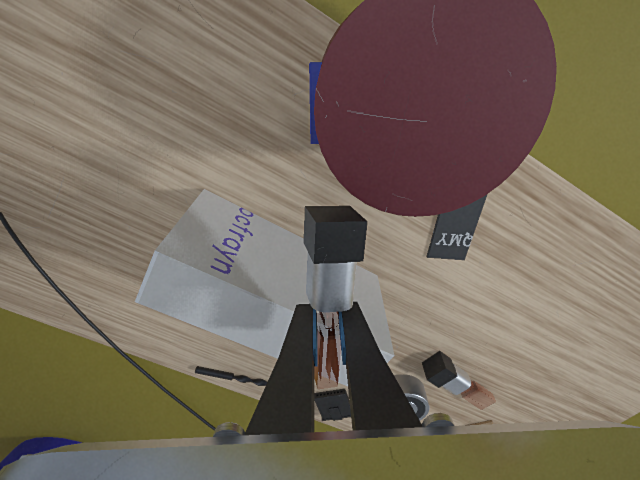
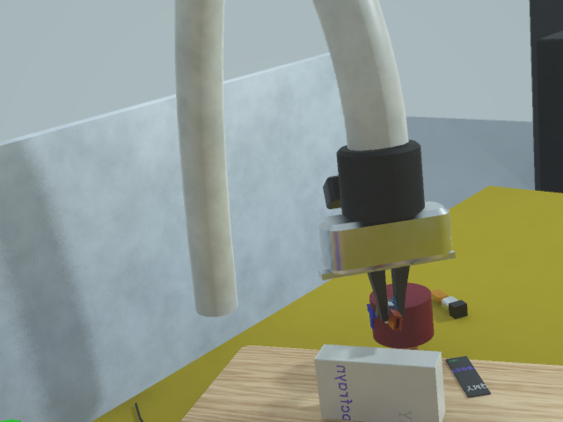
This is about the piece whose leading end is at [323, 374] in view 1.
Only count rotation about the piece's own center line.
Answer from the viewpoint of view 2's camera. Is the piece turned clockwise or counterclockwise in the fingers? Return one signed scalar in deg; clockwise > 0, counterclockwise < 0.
12.3

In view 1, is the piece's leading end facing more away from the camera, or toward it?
Away

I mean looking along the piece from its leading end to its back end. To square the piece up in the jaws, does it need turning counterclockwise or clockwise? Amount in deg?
Counterclockwise, 12.3 degrees

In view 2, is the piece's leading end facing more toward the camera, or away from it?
Toward

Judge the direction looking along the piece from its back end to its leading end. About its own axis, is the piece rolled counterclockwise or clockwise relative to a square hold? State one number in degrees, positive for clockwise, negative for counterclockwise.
-12.3
